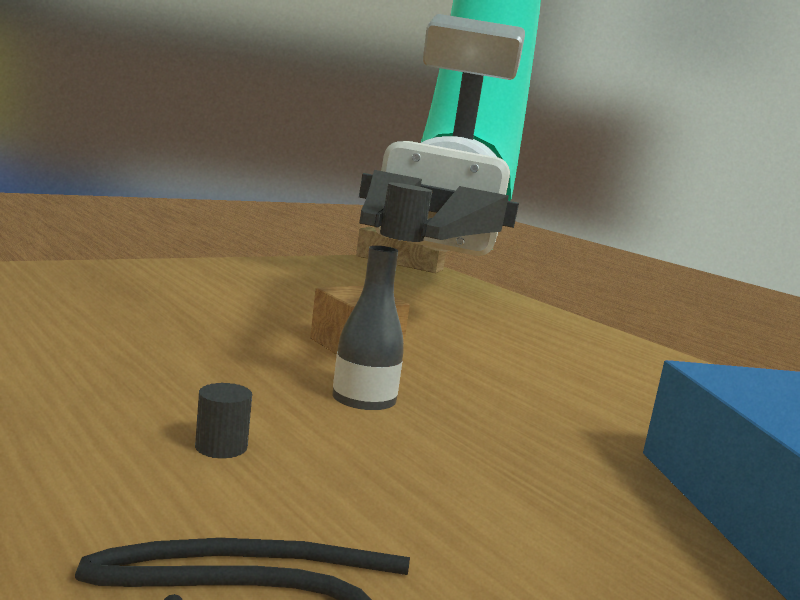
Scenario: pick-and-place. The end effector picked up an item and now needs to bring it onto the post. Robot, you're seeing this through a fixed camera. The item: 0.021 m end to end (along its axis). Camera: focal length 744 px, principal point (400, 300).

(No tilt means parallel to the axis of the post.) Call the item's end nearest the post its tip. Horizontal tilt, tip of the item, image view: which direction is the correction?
Right
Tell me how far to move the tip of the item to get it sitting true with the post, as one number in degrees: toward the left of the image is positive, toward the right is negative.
-2°
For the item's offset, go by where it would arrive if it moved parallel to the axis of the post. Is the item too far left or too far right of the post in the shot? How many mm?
Right, 7 mm
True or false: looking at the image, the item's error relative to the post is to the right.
True
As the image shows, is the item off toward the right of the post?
Yes
